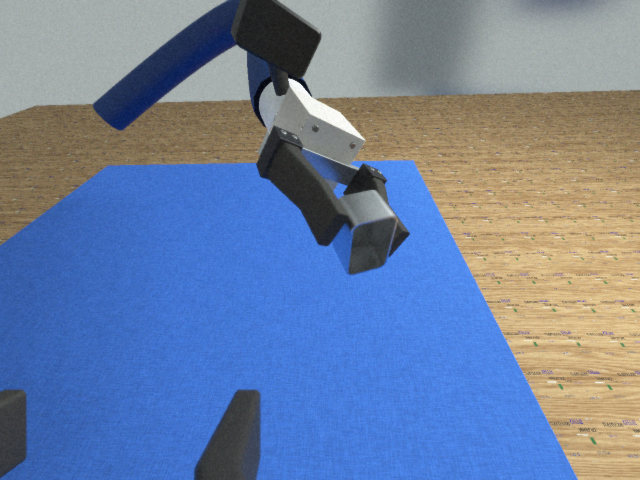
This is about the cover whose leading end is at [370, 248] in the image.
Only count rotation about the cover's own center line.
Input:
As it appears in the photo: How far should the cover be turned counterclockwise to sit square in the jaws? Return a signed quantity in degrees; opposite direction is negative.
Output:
-31

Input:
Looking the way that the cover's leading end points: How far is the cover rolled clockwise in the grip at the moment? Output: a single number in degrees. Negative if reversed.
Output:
+31

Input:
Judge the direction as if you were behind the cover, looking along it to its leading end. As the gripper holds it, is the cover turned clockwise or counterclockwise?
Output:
Clockwise
